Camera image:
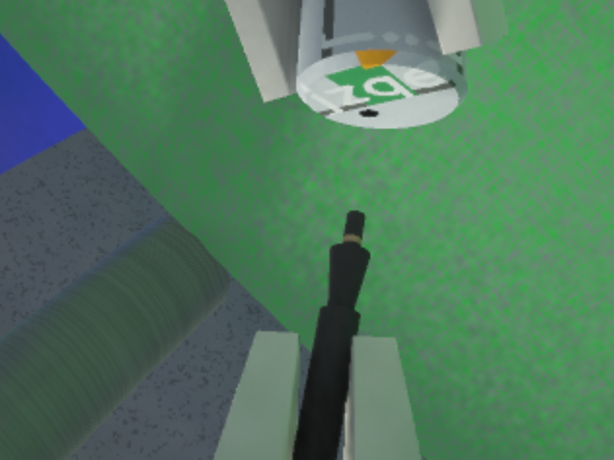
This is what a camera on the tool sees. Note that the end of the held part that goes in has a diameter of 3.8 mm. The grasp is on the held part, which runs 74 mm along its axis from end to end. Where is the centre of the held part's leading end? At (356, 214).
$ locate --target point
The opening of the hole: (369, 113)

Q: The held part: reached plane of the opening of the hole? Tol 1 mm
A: no

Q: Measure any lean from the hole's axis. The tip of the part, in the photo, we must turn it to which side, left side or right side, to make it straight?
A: left

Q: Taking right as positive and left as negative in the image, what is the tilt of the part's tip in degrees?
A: 6°

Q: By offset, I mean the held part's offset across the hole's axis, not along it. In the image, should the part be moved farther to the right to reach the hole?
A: Yes

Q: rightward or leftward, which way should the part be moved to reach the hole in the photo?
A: rightward
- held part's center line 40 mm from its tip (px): (323, 409)
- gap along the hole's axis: 23 mm

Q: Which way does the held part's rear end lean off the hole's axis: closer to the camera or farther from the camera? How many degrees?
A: closer, 16°
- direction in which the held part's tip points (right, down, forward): [0.18, -0.88, 0.44]
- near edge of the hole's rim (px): (369, 109)
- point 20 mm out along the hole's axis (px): (366, 203)
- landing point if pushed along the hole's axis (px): (359, 113)
